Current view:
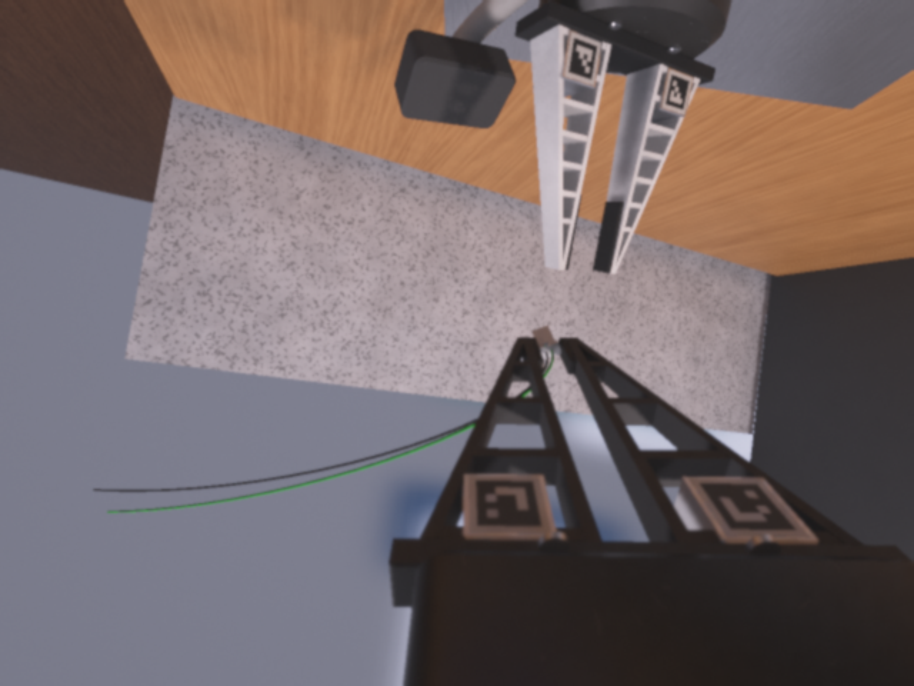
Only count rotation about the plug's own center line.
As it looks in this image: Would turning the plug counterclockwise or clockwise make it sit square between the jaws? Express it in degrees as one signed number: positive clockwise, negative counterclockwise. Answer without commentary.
+22
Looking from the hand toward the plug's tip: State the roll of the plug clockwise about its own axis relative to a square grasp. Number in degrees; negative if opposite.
-22
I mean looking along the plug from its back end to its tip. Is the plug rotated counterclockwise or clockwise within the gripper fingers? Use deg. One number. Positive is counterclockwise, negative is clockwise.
+22
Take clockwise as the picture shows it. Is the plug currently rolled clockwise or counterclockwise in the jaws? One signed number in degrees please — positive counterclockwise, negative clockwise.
+22
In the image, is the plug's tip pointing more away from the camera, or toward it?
Away
